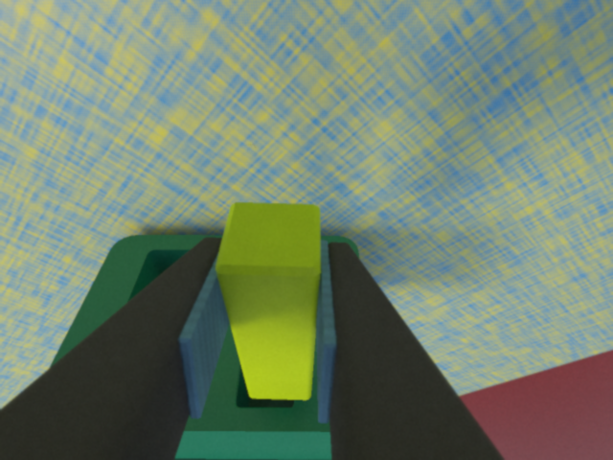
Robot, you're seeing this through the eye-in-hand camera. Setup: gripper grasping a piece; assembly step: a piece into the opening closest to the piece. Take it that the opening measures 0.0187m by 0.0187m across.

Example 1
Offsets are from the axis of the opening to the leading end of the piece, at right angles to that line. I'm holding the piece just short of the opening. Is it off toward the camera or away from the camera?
It's off toward the camera.

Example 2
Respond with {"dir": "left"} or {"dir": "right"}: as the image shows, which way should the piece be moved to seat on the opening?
{"dir": "left"}

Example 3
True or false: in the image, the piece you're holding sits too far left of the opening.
False

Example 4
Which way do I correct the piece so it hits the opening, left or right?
left
